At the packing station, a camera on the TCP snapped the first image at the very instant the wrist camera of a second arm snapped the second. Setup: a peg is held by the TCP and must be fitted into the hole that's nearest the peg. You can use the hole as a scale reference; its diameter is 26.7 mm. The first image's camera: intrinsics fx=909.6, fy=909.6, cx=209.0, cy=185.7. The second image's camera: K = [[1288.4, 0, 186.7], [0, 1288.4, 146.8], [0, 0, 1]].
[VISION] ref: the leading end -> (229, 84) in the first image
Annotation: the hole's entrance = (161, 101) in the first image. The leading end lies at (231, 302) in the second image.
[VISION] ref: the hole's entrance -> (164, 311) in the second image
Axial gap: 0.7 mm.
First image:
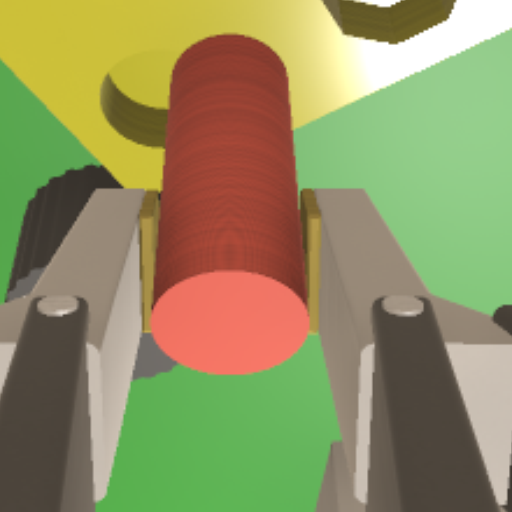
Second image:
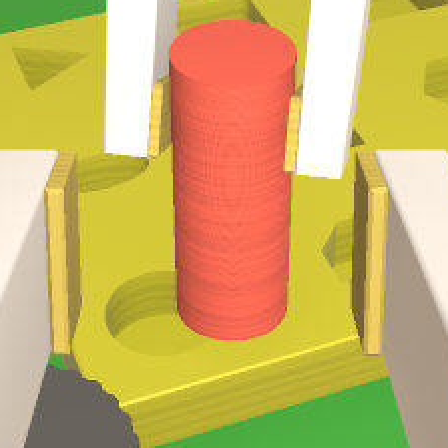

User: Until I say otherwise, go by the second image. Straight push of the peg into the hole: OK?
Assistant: No. Tilt the peg's rear end 2 degrees toward the viewer, pivoting on its leading end. Move the peg 15 mm to the left and 2 mm toward the viewer. Then guide it straight in.
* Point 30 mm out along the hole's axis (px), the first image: (153, 199)
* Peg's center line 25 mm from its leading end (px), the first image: (229, 160)
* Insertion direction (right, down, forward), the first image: [0.01, -0.69, 0.73]
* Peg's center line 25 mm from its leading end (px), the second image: (232, 215)
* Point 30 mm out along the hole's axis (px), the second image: (158, 210)
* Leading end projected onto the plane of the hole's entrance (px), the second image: (231, 305)
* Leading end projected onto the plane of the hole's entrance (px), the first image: (229, 82)
